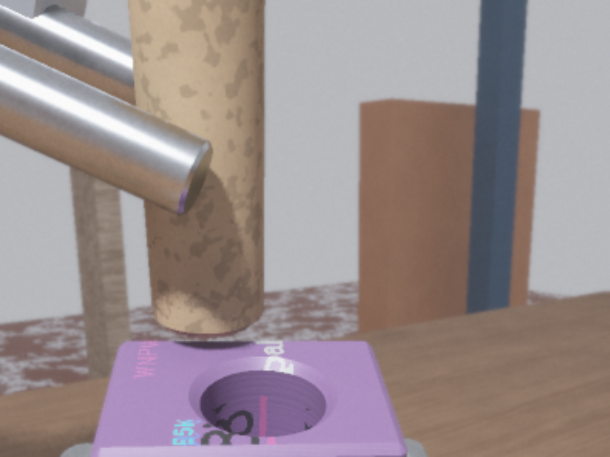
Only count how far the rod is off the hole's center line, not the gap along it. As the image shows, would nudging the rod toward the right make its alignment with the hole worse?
No
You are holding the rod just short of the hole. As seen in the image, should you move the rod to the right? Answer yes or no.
Yes
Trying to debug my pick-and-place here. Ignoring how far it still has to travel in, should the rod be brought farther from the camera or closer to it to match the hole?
Closer
